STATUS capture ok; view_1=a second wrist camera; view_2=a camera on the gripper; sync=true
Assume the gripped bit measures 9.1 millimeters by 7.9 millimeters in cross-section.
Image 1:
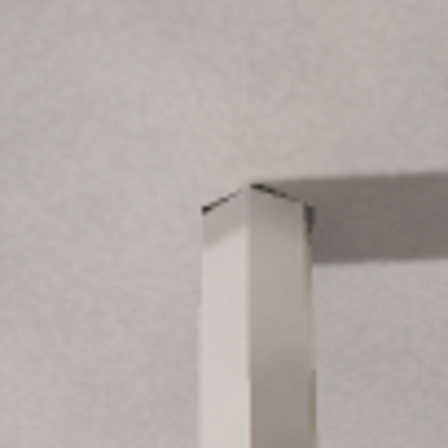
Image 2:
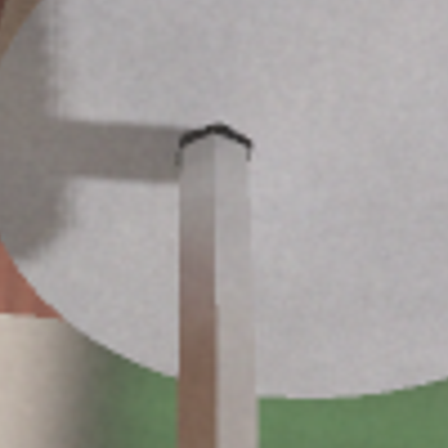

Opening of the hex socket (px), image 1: (257, 231)
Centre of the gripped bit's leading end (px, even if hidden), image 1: (256, 226)
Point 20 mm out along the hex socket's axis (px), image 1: (260, 415)
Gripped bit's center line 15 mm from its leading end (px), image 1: (258, 362)
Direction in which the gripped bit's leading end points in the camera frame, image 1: [-0.01, -0.74, 0.67]
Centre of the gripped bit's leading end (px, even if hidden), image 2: (214, 158)
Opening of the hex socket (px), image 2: (214, 153)
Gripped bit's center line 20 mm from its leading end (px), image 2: (215, 281)
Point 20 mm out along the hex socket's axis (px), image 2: (215, 276)
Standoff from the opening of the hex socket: 0.1 mm
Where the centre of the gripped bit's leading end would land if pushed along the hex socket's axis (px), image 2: (214, 158)
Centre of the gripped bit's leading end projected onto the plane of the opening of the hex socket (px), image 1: (256, 225)
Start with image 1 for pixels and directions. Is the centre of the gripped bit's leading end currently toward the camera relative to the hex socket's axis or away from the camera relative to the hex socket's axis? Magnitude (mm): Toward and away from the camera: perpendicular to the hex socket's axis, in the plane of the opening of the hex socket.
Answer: 0.7 mm toward
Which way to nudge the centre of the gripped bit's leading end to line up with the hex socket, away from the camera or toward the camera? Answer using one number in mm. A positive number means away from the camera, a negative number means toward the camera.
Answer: 0.7
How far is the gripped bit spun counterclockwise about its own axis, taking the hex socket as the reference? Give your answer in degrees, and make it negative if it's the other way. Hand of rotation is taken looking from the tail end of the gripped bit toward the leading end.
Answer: 9
